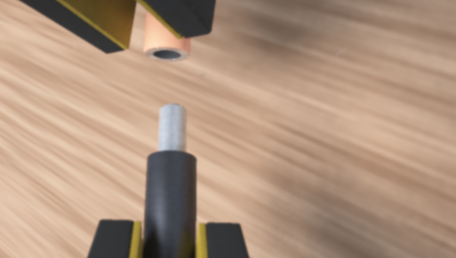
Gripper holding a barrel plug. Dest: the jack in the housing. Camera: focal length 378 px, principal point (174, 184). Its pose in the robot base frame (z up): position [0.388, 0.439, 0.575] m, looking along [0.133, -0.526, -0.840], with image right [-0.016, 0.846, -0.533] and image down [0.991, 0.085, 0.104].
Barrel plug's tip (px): (173, 107)
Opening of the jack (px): (167, 54)
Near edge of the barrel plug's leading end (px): (173, 103)
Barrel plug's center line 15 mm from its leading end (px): (171, 179)
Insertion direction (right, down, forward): [0.05, -1.00, -0.02]
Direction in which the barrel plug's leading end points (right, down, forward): [0.02, -0.95, 0.30]
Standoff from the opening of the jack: 11.7 mm
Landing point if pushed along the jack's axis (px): (176, 48)
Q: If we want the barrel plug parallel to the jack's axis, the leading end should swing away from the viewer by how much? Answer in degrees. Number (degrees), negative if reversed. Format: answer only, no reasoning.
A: -18
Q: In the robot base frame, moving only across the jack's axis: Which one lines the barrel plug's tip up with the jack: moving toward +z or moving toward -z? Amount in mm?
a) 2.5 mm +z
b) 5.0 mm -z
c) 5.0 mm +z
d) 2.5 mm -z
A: d
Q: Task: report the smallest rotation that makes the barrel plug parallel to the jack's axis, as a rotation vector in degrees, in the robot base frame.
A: [1, 15, -11]
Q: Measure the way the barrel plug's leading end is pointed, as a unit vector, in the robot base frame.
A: [-0.91, -0.22, -0.36]
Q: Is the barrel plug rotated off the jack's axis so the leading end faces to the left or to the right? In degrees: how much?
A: 1 degree left
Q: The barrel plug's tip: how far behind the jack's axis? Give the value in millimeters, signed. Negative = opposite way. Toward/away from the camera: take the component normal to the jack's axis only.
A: -4.1
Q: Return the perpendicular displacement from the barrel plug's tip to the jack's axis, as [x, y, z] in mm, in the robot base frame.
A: [0.4, -3.8, -2.5]
